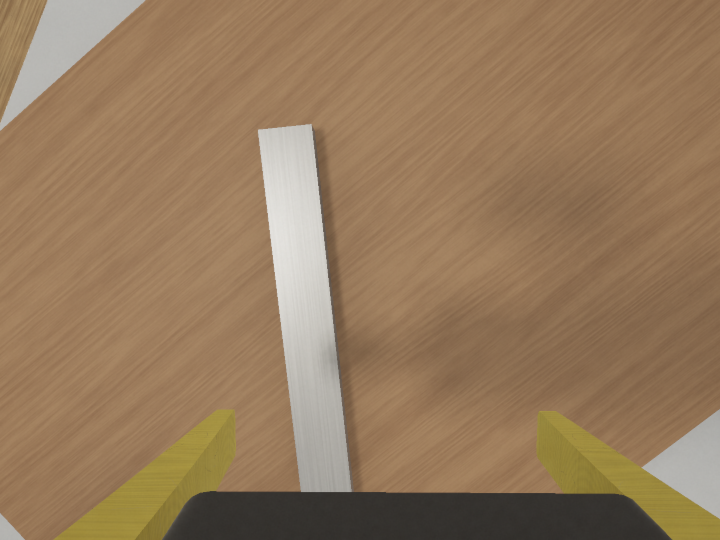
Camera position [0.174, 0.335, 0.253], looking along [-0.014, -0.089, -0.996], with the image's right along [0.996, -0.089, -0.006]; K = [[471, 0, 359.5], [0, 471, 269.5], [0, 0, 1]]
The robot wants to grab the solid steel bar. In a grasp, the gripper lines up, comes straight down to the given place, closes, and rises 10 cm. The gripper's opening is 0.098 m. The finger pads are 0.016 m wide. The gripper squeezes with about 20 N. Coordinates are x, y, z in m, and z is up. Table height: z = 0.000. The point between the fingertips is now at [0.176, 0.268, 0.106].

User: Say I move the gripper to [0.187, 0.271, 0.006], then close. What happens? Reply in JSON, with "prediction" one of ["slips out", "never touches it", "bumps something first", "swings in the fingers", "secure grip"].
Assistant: {"prediction": "bumps something first"}
